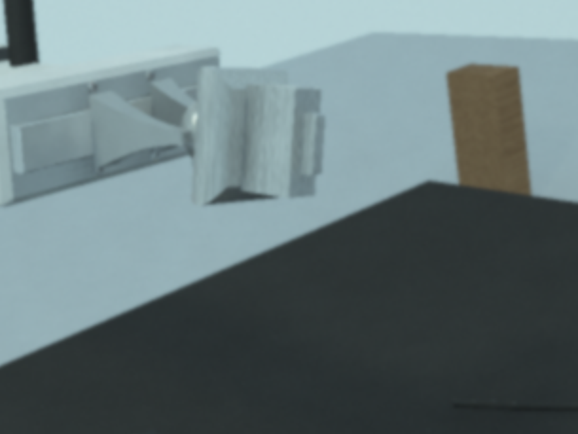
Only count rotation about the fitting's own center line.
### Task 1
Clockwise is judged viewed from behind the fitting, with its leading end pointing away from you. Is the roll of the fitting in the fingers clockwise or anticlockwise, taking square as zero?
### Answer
Anticlockwise

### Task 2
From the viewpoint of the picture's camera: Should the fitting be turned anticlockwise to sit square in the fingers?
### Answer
Yes
